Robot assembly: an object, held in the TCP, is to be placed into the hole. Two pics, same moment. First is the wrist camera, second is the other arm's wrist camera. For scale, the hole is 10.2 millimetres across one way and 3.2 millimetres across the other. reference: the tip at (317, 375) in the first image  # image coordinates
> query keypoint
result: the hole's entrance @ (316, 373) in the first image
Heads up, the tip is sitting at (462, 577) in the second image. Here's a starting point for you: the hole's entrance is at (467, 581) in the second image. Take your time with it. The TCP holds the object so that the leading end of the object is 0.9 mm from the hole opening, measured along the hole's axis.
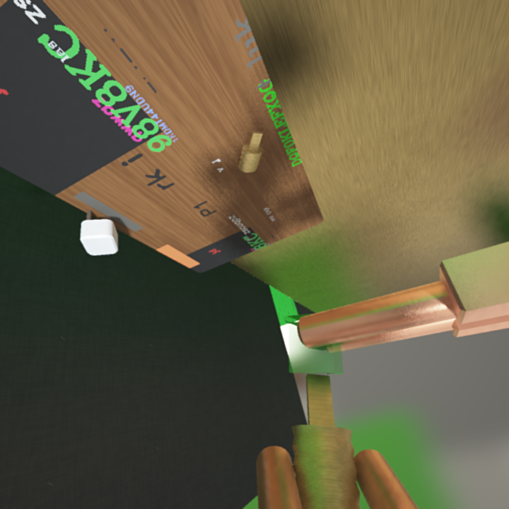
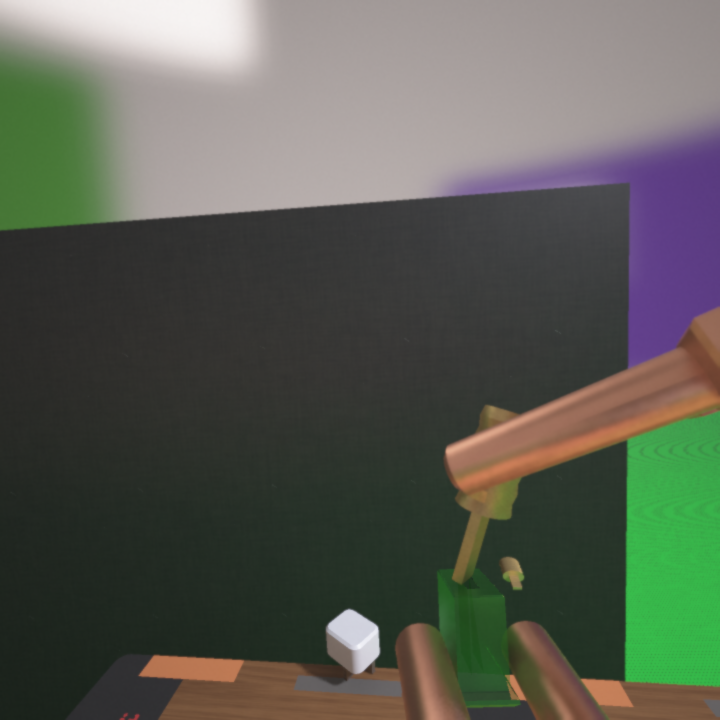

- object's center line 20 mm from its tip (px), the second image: (483, 506)
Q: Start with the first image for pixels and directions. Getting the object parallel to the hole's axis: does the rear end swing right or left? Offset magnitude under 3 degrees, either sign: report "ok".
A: ok
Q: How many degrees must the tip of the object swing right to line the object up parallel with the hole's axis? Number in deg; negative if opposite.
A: 1
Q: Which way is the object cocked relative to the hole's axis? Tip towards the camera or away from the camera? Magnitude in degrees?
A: 19 degrees away
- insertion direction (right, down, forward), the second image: [0.01, 0.99, -0.17]
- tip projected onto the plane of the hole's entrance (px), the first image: (317, 373)
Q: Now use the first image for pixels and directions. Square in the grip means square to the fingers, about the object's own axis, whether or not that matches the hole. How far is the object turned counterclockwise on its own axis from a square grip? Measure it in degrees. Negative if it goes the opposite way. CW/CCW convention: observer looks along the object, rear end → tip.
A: 0
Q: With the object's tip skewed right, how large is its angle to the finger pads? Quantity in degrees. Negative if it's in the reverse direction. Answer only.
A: 3
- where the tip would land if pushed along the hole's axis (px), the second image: (462, 581)
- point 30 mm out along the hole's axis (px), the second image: (462, 467)
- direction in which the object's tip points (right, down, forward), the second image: [-0.30, 0.95, -0.04]
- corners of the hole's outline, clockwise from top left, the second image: (457, 574), (468, 574), (479, 588), (467, 588)
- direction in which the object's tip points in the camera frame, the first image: [0.07, -0.74, 0.66]
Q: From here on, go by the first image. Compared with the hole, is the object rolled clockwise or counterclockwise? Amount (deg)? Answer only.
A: 34 degrees clockwise
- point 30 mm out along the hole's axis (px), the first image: (320, 457)
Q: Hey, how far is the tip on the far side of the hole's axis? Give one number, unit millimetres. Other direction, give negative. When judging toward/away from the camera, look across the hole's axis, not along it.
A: 1
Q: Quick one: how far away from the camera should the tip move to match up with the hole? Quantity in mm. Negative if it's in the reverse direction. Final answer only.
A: -1
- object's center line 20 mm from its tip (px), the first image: (321, 429)
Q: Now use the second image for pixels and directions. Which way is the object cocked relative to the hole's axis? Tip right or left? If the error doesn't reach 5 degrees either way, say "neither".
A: left
